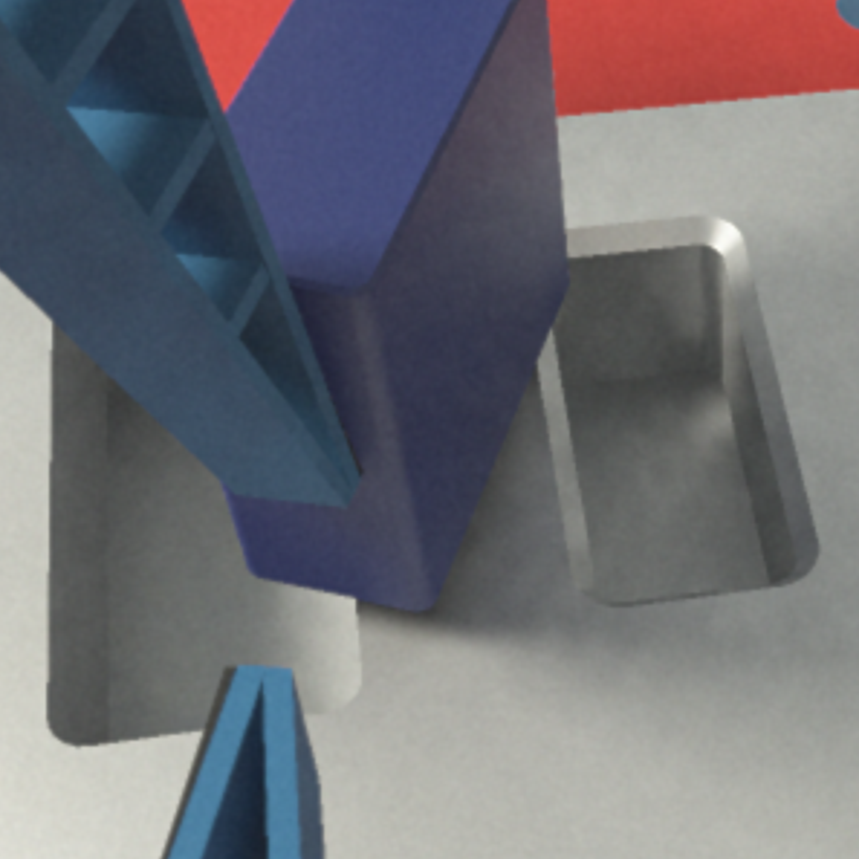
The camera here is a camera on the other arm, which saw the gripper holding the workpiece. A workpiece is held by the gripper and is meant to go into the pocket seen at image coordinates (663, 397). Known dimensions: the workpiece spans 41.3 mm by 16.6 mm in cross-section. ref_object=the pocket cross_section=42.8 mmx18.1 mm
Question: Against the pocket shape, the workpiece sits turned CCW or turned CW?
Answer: CW

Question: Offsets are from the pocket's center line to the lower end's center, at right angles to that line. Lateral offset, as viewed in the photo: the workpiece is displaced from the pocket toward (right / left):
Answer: Left

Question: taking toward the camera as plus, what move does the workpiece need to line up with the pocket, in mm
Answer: -3 mm

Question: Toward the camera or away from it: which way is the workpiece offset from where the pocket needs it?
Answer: Toward
